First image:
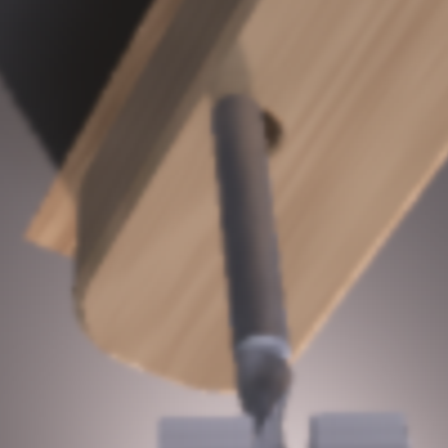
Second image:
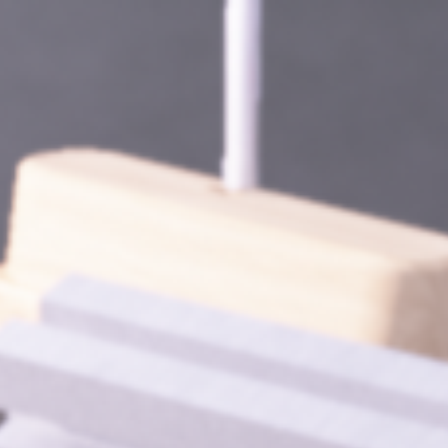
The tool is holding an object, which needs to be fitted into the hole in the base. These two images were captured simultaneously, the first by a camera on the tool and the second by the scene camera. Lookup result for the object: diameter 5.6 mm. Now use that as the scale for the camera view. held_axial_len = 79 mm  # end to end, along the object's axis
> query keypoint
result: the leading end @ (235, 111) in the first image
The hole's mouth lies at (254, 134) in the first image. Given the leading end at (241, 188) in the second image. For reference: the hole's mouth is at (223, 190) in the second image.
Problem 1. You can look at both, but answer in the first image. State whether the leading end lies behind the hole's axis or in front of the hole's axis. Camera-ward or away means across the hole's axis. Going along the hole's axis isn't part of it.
In front
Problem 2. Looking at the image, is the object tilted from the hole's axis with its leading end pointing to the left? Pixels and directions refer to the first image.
Yes
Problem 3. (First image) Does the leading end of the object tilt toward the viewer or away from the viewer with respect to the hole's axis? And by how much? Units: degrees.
Toward, 8.3 degrees
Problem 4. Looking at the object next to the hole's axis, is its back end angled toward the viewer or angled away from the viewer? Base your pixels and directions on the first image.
Away
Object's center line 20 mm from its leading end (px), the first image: (249, 243)
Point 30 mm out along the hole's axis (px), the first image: (266, 307)
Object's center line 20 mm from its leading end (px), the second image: (243, 78)
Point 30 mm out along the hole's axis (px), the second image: (249, 24)
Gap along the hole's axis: 0.4 mm
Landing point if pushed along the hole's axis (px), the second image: (241, 190)
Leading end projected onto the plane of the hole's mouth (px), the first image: (235, 108)
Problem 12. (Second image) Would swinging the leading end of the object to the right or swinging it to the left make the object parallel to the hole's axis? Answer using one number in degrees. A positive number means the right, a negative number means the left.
-8.2
